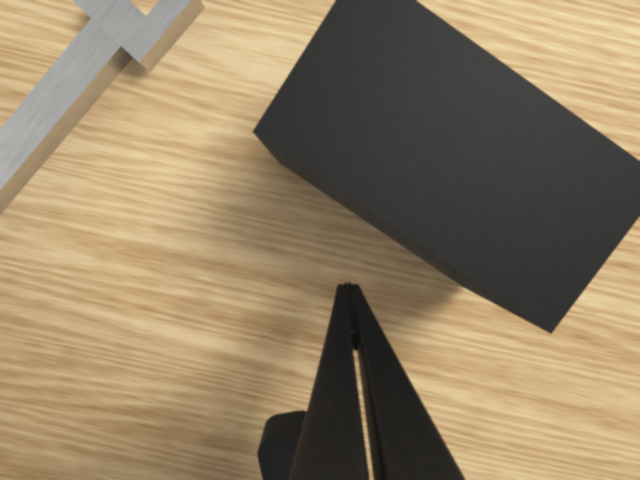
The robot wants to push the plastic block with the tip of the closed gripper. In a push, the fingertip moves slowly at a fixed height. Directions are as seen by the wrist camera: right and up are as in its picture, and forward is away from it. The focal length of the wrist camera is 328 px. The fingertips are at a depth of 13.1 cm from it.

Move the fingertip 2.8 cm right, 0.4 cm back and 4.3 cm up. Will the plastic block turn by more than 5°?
No

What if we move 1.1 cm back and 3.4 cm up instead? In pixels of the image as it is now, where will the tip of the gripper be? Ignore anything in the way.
(349, 201)

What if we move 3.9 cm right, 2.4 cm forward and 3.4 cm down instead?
(425, 355)

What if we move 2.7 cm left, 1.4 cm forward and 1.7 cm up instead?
(282, 248)

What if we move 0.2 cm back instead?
(347, 291)

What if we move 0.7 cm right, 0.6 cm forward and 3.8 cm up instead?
(363, 196)

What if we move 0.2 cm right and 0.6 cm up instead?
(351, 275)
